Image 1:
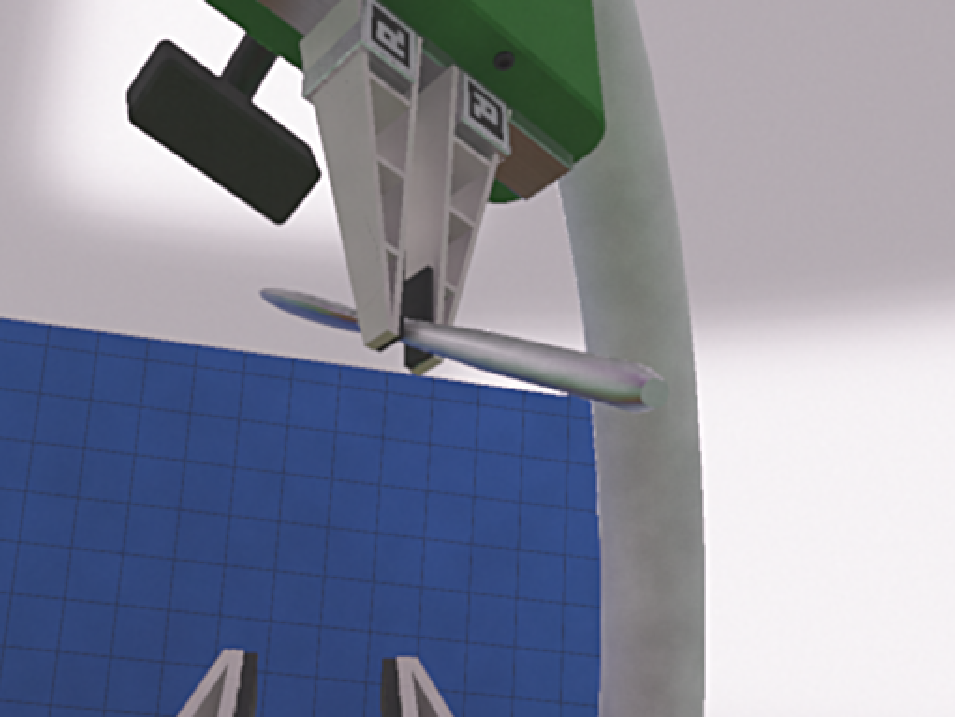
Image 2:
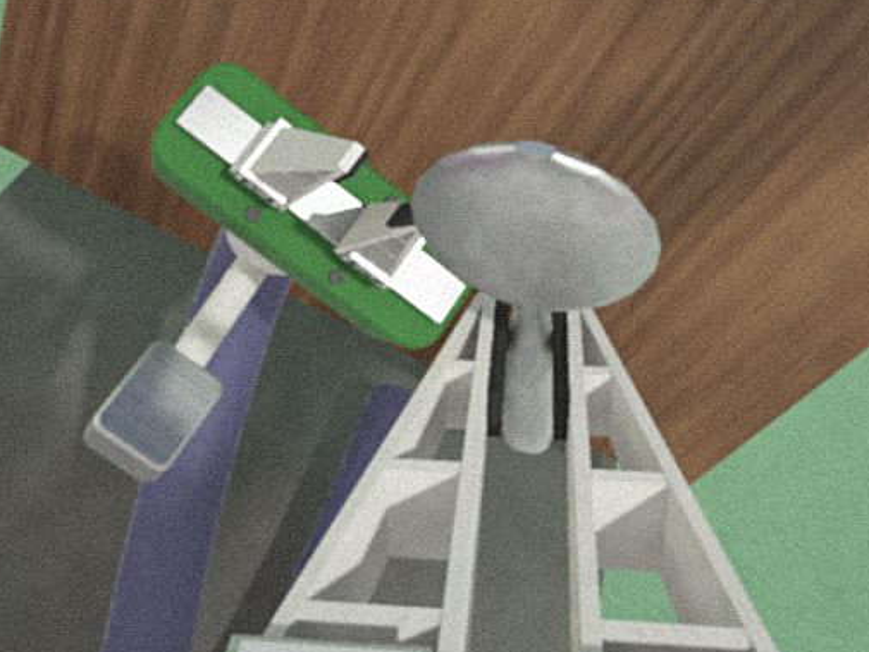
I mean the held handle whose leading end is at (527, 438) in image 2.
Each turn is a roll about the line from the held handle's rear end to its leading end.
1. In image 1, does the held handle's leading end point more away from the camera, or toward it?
toward
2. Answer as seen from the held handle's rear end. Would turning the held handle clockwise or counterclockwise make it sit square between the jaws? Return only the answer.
counterclockwise
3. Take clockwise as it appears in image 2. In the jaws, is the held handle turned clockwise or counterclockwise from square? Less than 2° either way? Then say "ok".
clockwise
